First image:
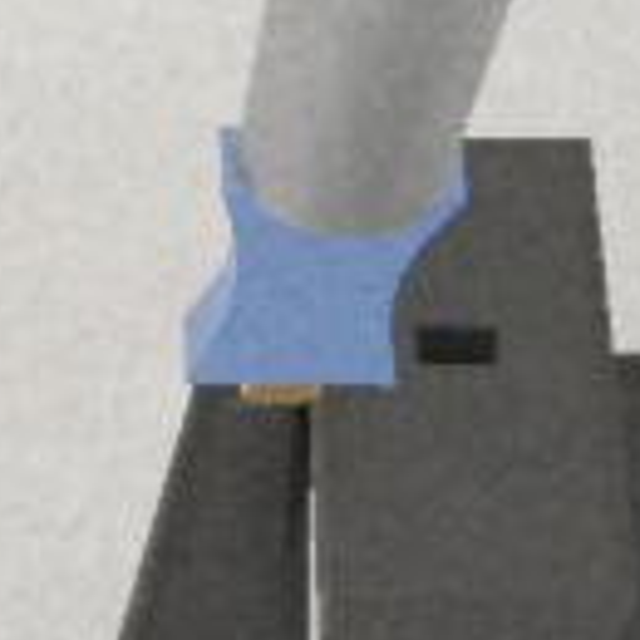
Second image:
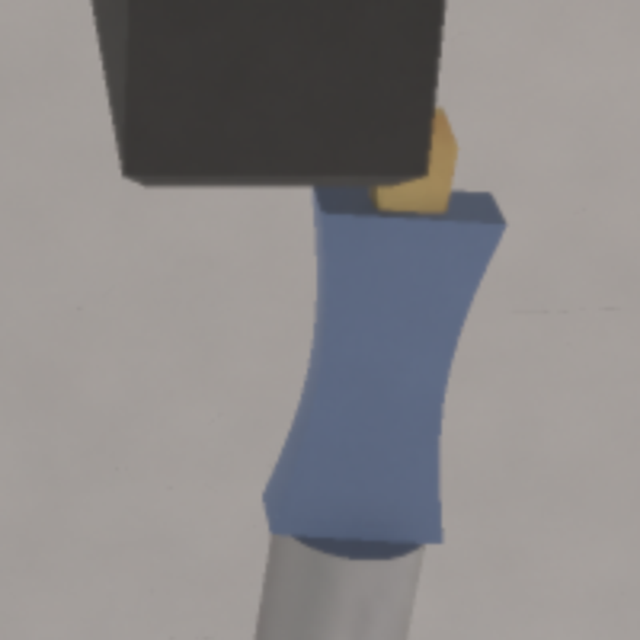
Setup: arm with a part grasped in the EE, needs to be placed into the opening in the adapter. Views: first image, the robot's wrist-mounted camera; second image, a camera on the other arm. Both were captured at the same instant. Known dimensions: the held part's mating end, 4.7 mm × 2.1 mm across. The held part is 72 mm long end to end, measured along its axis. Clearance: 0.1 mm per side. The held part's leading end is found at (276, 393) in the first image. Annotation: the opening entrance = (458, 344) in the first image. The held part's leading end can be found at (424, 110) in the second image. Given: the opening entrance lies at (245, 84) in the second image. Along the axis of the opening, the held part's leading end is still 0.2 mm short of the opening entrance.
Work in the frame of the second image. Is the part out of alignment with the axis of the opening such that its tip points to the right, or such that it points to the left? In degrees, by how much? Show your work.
Tip at (424, 110)
30 mm back along its center line: (355, 498)
If it were straight, that would be at (384, 501)
The difference has a component of 29.9 px to the left
At about 15.08 px/mm, that's 29.9 / 15.08 = 2.0 mm
Its back end leans asin(2.0 / 30) = 4° that way, so its tip points to the right
Final answer: right, 4 degrees
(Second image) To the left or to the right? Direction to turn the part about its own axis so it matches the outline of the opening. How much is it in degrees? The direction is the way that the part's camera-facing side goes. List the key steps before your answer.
Across its tip, its midline runs from (403, 108) to (444, 111)
Matched to the opening, that would run from (403, 108) to (444, 111)
So it's rolled about 0°
Final answer: 0 degrees
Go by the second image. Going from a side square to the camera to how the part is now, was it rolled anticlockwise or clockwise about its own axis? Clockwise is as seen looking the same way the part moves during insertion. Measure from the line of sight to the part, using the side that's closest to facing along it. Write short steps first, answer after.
Across its tip, its midline runs from (403, 108) to (444, 111)
Square to the camera, that would run from (403, 106) to (445, 114)
So it's rolled about 18° clockwise
Final answer: clockwise
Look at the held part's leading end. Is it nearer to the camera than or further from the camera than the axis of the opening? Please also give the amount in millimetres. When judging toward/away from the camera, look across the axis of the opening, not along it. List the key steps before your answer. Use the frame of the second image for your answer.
The second image: tip at (424, 110), opening at (245, 84)
The first image: tip at (276, 393), opening at (458, 344)
Let g be the gap along the axis, d the offset away from the second image's camera, and s the offset to the right in the second image
s ≈ 11.2 mm
In the second image it looks 0.7 mm out along the axis: 0.89 g - 0.45 d + 0.02 s = 0.7
In the first image it looks -5.5 mm out along the axis: 0.37 g + 0.8 d - 0.46 s = -5.5
Solving: g = 0.3 mm, d = -0.6 mm
Final answer: nearer, 0.6 mm
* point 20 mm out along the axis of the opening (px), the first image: (491, 206)
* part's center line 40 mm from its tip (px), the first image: (362, 87)
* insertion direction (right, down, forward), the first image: [0.06, 0.51, 0.86]
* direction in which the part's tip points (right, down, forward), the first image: [-0.01, 0.52, 0.86]
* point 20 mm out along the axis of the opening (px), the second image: (228, 348)
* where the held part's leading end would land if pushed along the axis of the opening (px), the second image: (424, 106)
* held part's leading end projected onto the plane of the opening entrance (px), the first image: (276, 394)
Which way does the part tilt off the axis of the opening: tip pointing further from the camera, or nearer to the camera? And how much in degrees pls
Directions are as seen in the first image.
nearer, 1 degree
